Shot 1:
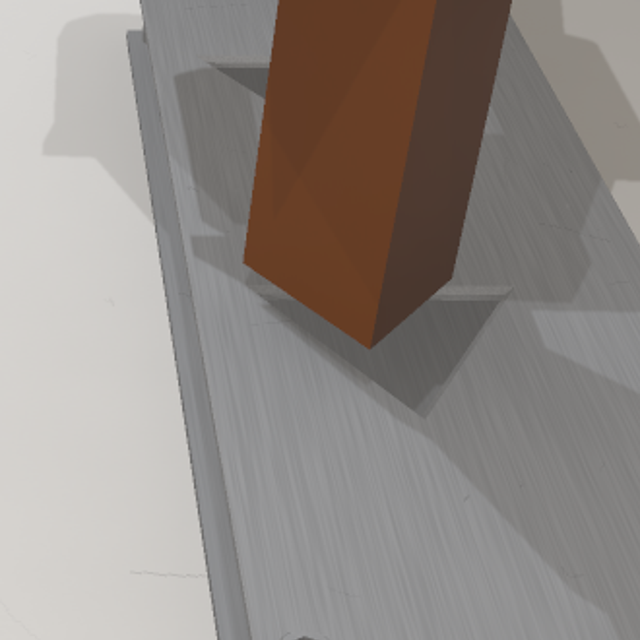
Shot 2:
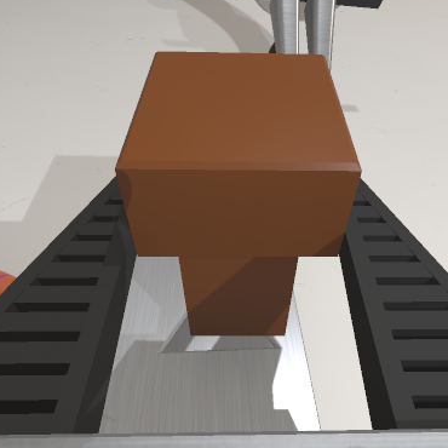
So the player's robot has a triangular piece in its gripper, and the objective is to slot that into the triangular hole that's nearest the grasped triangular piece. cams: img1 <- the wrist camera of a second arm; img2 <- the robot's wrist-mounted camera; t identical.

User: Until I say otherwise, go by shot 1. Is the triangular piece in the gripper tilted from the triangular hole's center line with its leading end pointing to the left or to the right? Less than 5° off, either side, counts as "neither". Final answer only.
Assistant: neither

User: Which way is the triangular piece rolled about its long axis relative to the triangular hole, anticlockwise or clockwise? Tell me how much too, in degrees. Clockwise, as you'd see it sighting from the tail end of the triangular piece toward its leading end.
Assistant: 3° clockwise

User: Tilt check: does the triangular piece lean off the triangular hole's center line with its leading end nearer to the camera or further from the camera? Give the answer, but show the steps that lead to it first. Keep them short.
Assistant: If it were straight, the triangular piece would be seen about 61° from end-on
It's seen about 68° from end-on
Its tail end leans 68 - 61 = 7° further from the camera, so its leading end points nearer to the camera
Final answer: Nearer

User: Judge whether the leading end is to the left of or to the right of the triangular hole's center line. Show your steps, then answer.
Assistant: Leading end at (354, 295), triangular hole at (394, 327)
Gap along the axis ≈ 4.9 mm
Pushed straight in, it lands at (349, 326)
Its miss has a component of 44.3 px to the left
Scale that way ≈ 6.98 px/mm
Offset = 44.3 / 6.98 = 6.3 mm
Final answer: Left
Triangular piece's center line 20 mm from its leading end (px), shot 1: (379, 155)
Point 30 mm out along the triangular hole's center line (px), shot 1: (430, 126)
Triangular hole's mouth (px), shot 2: (219, 318)
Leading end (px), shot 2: (238, 310)
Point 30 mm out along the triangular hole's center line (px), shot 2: (221, 260)
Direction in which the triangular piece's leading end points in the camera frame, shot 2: [-0.03, 0.75, 0.66]
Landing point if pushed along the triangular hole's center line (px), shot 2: (237, 318)
